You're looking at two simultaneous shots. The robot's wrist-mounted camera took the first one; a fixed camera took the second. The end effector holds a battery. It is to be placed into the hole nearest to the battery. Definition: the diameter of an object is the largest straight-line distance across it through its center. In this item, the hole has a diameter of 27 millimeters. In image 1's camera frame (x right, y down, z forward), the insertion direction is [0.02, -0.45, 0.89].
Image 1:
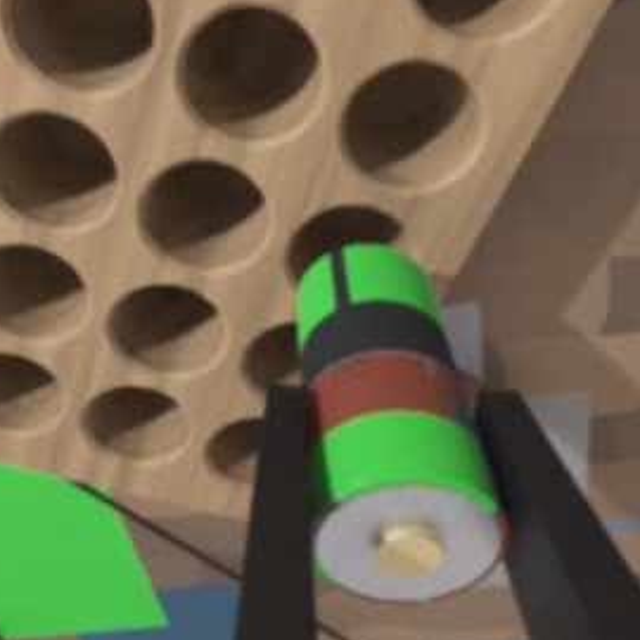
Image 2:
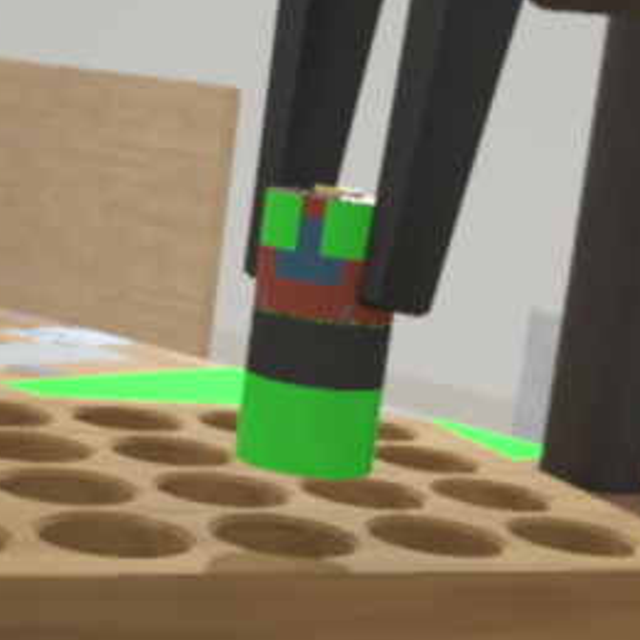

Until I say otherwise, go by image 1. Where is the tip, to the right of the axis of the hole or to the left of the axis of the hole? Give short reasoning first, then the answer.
Tip at (363, 298), hole at (351, 261)
Gap along the axis ≈ 14.1 mm
Pushed straight in, it lands at (356, 257)
Its miss has a component of 6.1 px to the right
Scale that way ≈ 4.63 px/mm
Offset = 6.1 / 4.63 = 1.3 mm
=> Right
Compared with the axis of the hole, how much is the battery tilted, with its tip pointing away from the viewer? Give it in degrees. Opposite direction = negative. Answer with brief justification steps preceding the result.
If it were straight, the battery would be seen about 39° from end-on
It's seen about 39° from end-on
Its back end leans 39 - 39 = 0°
=> 0
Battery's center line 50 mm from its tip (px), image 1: (407, 546)
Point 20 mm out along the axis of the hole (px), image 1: (361, 323)
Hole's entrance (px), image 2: (284, 534)
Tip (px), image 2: (303, 463)
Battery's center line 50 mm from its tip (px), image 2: (338, 195)
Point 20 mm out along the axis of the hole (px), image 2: (298, 431)
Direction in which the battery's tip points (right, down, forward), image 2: [-0.14, 0.98, 0.16]
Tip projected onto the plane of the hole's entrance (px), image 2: (293, 535)
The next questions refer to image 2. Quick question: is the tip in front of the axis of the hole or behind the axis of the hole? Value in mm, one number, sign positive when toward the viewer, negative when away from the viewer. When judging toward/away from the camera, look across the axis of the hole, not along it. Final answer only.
0.0
